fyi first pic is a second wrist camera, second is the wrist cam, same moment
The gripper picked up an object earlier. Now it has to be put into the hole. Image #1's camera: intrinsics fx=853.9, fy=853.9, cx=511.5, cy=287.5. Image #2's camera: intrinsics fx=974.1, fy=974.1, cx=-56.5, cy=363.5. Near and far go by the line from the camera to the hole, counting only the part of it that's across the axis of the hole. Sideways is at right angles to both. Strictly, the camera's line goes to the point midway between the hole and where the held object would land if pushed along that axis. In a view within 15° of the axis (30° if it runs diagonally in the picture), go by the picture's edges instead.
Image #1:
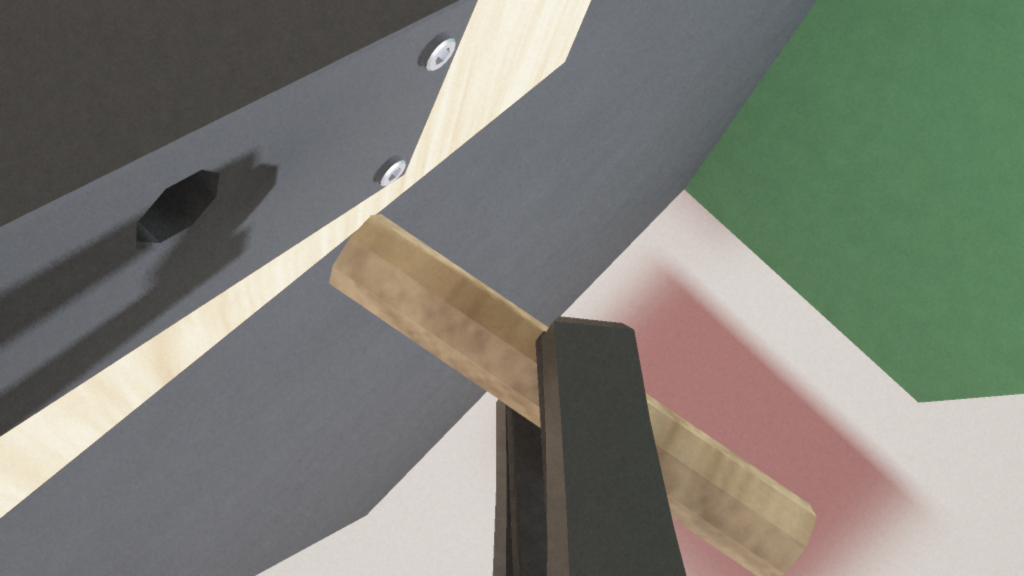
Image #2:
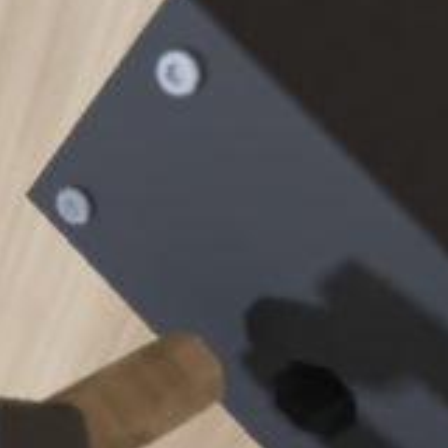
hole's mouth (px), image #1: (182, 210)
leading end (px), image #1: (355, 248)
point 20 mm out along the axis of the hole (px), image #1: (340, 370)
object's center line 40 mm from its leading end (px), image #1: (707, 487)
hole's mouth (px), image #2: (311, 402)
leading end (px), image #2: (189, 370)
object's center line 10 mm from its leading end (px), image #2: (115, 412)
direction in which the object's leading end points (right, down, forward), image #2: [0.78, -0.37, 0.50]
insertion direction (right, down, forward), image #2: [0.66, -0.49, 0.57]
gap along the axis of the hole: 11.2 mm
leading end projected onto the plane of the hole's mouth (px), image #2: (246, 315)
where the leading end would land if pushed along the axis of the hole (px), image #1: (274, 169)
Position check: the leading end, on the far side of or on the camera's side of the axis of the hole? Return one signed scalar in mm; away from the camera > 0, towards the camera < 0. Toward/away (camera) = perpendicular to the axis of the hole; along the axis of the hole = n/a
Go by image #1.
+6.7
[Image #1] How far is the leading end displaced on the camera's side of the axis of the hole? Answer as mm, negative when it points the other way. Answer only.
-6.7
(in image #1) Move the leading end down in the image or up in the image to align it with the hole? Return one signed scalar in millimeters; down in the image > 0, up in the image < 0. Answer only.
+8.6
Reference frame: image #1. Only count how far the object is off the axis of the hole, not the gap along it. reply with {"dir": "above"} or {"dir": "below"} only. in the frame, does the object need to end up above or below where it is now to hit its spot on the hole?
{"dir": "below"}
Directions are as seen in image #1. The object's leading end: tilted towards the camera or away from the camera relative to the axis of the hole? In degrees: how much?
towards, 3°
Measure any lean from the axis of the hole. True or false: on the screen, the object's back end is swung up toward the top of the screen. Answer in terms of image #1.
True
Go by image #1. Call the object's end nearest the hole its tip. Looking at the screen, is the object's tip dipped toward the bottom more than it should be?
Yes
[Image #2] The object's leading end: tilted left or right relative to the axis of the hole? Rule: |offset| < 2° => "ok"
right
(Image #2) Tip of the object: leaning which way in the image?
Right
